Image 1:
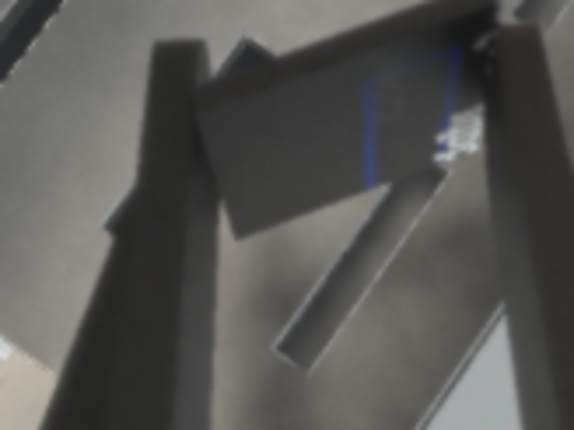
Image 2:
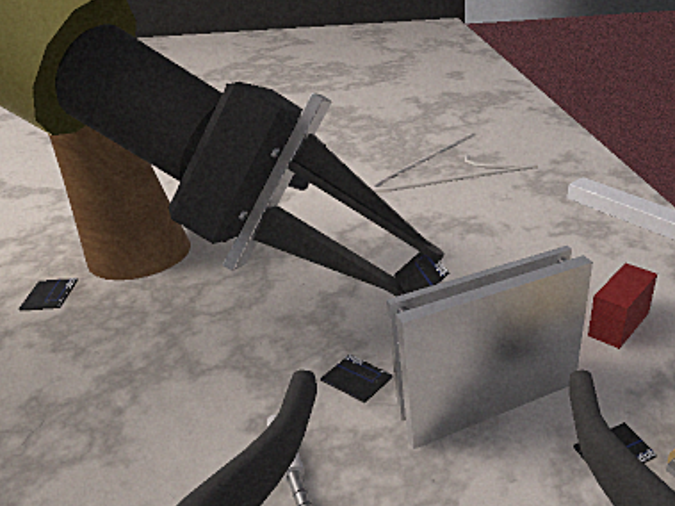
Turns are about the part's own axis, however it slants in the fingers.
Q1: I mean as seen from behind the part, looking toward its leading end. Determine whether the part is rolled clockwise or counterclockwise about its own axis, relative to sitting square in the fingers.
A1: Counterclockwise

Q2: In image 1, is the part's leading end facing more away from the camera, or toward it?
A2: Away

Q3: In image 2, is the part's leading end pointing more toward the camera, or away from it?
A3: Toward
